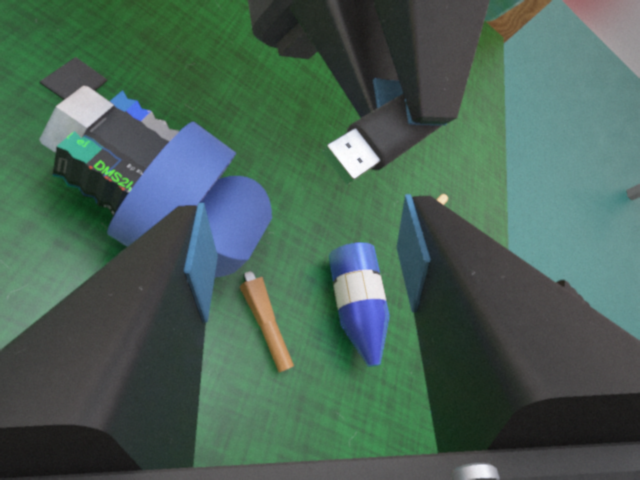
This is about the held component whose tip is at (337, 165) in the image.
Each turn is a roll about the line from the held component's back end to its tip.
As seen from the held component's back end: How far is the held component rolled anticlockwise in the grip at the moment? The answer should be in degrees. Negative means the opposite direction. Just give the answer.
-16

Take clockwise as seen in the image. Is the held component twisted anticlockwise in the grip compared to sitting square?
Yes

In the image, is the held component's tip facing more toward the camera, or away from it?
Toward

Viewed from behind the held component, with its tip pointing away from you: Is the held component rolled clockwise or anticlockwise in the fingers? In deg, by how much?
Clockwise, 16°
